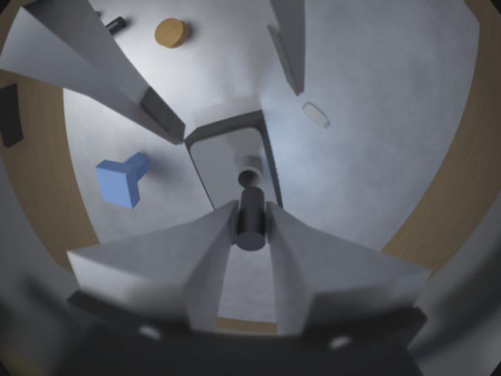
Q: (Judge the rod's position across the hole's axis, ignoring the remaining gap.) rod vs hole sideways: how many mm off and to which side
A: 4 mm, right
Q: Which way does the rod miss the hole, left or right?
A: right
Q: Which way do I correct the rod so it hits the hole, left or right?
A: left
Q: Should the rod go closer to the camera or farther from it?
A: Closer
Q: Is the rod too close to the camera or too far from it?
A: Too far
